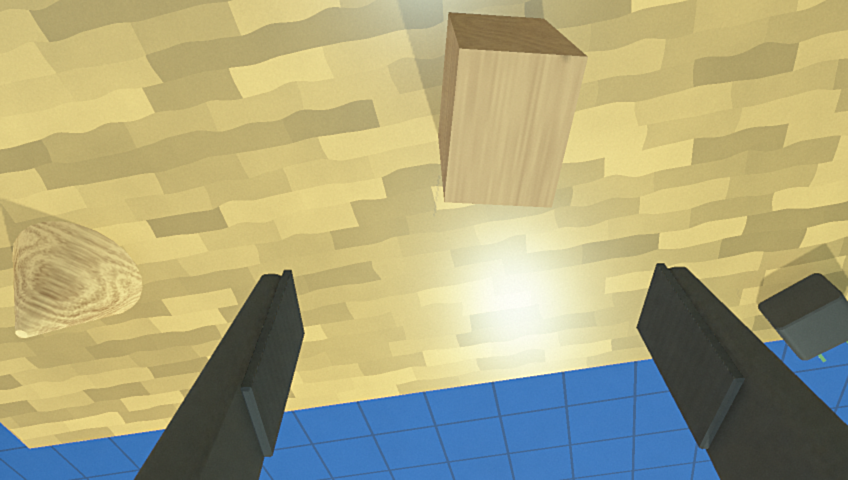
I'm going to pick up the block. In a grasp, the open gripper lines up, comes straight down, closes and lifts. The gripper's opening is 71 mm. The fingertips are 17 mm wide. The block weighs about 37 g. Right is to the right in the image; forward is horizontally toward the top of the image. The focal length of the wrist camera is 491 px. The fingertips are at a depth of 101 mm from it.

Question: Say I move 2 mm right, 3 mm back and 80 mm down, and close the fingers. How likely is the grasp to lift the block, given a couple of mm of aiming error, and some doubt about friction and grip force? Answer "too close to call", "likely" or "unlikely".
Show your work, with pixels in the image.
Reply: Open fingertips: (353, 152) and (560, 149)
Their height above the table: 12 mm
Way in: clear.
The fingers overlap it by 36 mm from their tips.
Width at the pads: 31 mm
Once gripped, the pads press on it about 5° from head-on.
Weight: about 37 g
Center of mass: (497, 104), 19 mm horizontally from the middle of where it's gripped
The pads can hold that.
Answer: likely

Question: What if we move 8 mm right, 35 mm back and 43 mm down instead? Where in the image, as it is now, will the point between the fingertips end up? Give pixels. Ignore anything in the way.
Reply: (477, 293)

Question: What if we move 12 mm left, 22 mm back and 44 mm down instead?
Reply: (415, 257)

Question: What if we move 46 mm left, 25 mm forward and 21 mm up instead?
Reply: (166, 261)
